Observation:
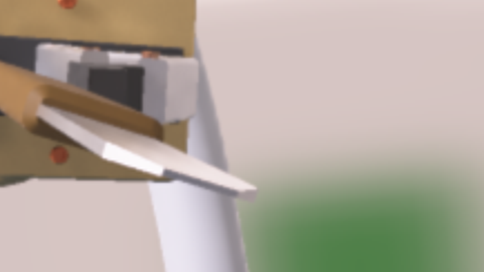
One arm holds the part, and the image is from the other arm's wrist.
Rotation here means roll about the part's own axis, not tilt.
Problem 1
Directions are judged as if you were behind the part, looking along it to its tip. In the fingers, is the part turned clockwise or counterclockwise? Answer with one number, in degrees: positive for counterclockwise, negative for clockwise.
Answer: +15
